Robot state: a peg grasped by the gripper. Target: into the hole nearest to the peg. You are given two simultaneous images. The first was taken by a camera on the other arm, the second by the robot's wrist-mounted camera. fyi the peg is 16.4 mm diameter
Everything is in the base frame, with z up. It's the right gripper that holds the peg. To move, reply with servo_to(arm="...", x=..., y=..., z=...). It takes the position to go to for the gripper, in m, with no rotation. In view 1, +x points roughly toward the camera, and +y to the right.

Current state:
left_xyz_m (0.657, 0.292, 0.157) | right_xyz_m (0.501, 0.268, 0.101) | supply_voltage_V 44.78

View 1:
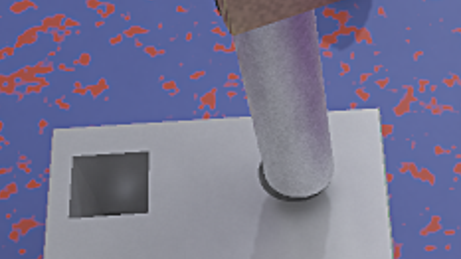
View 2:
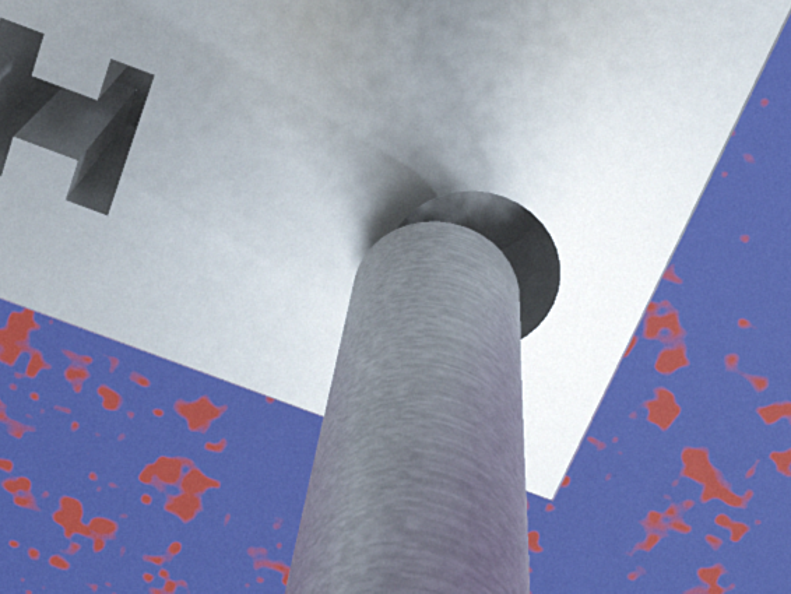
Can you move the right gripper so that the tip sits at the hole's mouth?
servo_to(arm="right", x=0.498, y=0.267, z=0.097)
